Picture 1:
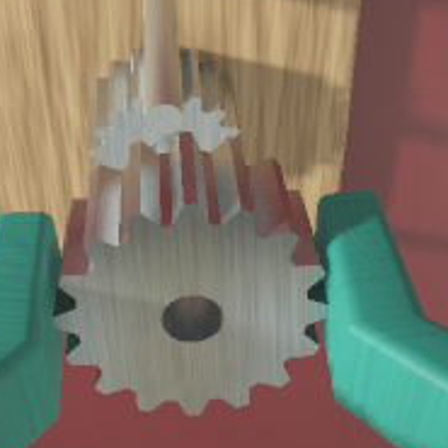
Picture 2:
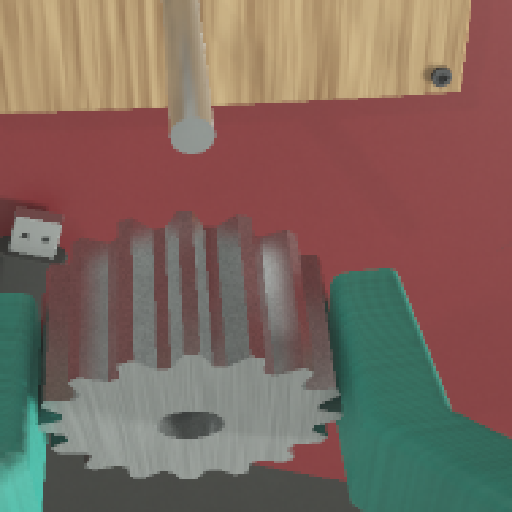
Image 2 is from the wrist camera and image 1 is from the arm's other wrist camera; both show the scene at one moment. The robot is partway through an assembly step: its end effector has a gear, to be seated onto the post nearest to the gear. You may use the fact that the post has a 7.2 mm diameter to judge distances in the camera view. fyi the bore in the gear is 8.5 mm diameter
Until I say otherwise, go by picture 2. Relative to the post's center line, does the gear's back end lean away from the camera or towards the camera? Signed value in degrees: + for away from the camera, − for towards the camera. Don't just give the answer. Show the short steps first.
If it were straight, the gear would be seen about 45° from end-on
It's seen about 58° from end-on
Its back end leans 58 - 45 = 13° away from the camera, so its leading end points towards the camera
Final answer: 13
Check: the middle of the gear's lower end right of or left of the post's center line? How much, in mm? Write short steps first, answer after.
Leading end at (184, 293), post at (192, 136)
Gap along the axis ≈ 32.3 mm
Pushed straight on, it lands at (175, 151)
Its miss has a component of 18.3 px left
Scale that way ≈ 6.3 px/mm
Offset = 18.3 / 6.3 = 2.9 mm
Final answer: Left, 2.9 mm
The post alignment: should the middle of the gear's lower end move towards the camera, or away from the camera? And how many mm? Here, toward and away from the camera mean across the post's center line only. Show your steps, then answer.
Picture 2: leading end at (184, 293), post at (192, 136)
Picture 1: leading end at (186, 239), post at (164, 119)
Let g be the gap along the axis, d the offset away from picture 2's camera, and s the offset to the right in picture 2
s ≈ -2.9 mm
In picture 2 it looks 21.2 mm out along the axis: 0.59 g + 0.81 d + 0.01 s = 21.2
In picture 1 it looks 18.8 mm out along the axis: 0.65 g - 0.76 d + 0.03 s = 18.8
Solving: g = 32.2 mm, d = 2.7 mm
Final answer: Towards, 2.7 mm
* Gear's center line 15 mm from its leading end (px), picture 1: (191, 298)
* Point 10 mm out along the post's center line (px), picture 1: (165, 156)
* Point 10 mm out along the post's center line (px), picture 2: (195, 174)
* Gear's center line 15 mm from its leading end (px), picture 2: (188, 392)
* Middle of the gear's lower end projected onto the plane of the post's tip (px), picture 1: (179, 106)
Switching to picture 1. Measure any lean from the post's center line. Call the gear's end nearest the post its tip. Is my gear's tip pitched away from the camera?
Yes.
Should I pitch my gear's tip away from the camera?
No.
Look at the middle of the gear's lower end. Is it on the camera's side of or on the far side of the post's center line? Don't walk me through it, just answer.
Camera's side
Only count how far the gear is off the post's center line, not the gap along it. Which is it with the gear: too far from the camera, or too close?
Too close to the camera, 2.9 mm.
